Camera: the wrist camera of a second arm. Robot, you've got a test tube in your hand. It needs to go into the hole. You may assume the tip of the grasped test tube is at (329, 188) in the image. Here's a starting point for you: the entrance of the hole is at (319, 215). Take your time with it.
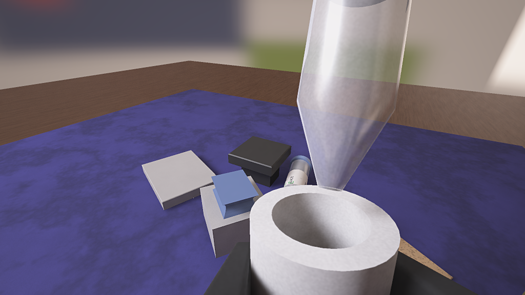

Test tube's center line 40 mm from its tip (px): (353, 37)
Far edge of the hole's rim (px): (321, 193)
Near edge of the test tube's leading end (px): (330, 189)
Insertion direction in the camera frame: [0.00, 0.96, 0.27]
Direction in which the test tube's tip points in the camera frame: [-0.17, 0.99, -0.03]
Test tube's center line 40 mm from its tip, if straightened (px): (345, 12)
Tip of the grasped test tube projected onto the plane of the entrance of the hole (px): (326, 221)
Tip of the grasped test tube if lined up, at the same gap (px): (321, 183)
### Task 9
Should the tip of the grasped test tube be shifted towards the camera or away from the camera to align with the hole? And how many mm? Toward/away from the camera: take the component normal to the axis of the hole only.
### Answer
Away, 3 mm
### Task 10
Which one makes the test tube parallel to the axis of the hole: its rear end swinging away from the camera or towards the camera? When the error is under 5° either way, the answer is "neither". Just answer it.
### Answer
Towards
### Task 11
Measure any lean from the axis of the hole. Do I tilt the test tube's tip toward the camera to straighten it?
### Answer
No.
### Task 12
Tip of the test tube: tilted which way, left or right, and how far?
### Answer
4° to the left
